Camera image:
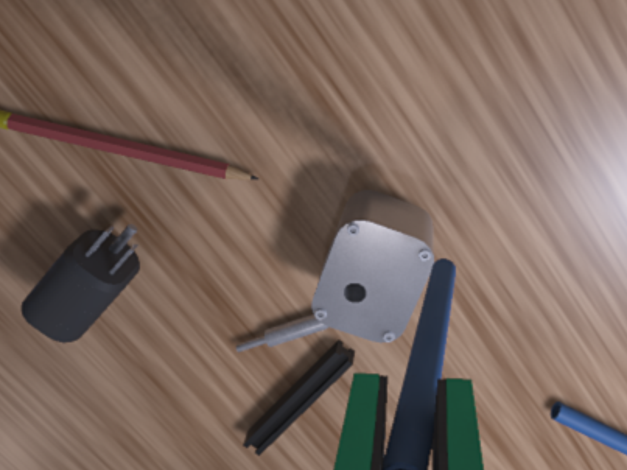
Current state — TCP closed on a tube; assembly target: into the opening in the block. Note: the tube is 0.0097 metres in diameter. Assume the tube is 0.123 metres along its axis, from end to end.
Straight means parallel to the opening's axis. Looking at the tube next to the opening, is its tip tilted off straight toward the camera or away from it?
Its tip is tilted off away from the camera.
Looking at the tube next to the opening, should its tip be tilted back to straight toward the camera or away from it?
Its tip should be tilted back toward the camera.
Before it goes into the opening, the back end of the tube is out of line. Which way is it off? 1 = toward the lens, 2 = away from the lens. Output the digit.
1
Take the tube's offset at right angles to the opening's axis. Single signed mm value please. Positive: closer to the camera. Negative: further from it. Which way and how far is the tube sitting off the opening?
25.0
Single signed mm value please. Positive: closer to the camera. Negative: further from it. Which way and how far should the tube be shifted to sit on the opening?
-25.0
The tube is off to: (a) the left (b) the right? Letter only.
b
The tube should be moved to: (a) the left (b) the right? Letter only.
a
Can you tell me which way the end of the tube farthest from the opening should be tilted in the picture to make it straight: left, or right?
Right
